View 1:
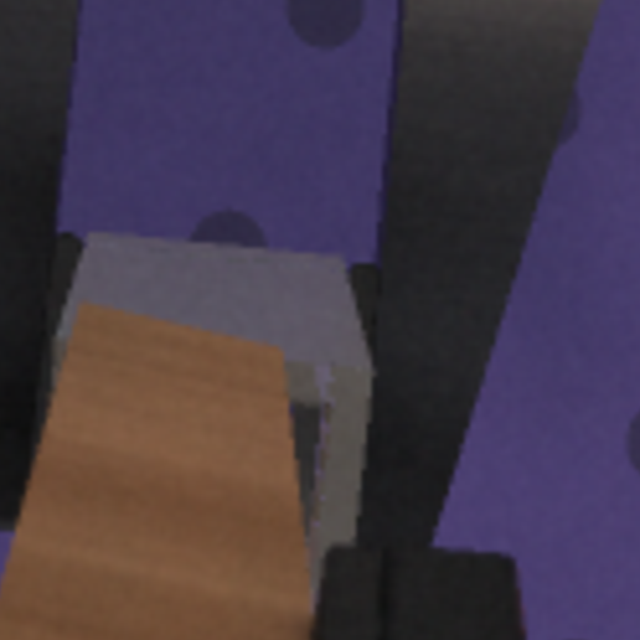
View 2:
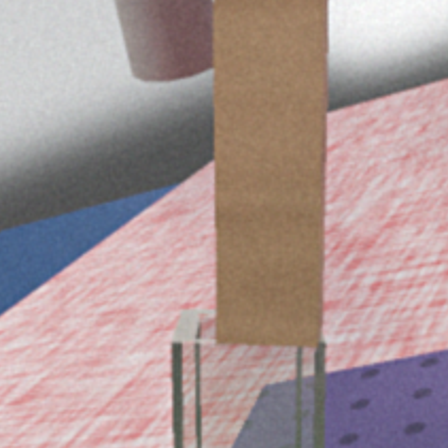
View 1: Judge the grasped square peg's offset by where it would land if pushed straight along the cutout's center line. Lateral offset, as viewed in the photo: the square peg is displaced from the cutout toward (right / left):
Left

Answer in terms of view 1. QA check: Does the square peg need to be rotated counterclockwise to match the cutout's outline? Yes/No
Yes

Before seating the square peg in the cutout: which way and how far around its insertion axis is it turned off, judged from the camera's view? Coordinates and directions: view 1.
clockwise 8°

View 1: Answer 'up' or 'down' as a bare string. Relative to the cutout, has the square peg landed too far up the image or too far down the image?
up
